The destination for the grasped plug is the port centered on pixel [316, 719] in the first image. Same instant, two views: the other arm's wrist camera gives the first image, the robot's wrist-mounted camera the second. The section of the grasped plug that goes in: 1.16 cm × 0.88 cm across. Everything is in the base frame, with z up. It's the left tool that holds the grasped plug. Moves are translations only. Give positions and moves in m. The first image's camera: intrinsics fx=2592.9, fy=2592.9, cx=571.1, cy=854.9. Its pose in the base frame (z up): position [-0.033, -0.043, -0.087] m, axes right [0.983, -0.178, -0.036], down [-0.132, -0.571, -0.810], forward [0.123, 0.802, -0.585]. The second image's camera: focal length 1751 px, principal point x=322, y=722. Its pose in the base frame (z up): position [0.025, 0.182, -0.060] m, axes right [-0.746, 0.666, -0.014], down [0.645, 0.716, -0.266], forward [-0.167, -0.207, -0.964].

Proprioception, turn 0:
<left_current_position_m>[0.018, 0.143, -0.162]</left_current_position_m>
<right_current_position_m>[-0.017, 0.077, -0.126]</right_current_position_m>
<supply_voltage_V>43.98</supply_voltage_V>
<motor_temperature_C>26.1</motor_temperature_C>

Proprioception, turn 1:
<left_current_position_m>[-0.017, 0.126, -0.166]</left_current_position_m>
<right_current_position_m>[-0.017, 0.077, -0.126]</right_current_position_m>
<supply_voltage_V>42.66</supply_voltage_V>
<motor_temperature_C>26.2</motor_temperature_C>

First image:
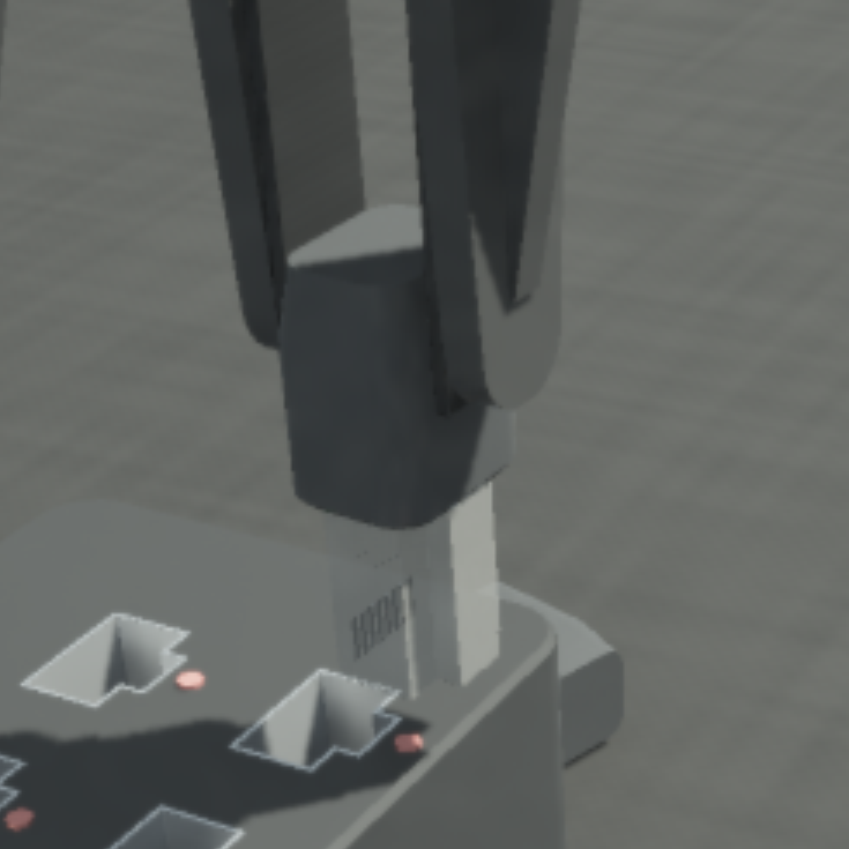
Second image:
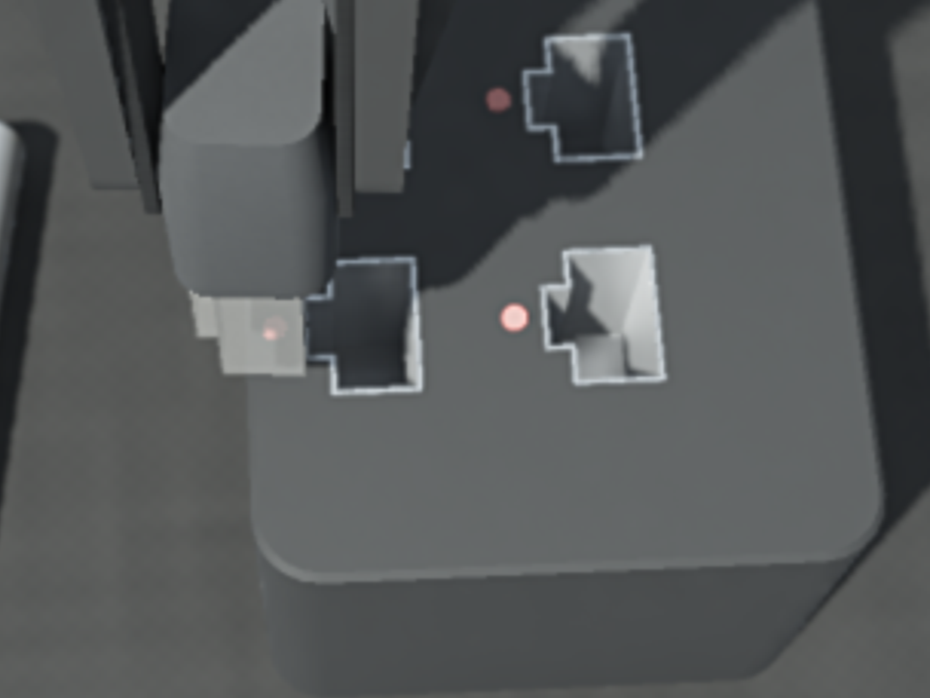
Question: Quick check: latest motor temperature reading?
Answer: 26.2 C
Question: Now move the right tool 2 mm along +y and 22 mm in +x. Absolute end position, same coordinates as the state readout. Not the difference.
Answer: [0.005, 0.079, -0.126]
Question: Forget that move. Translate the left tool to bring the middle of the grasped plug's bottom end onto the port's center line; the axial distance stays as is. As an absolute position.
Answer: [-0.025, 0.130, -0.166]
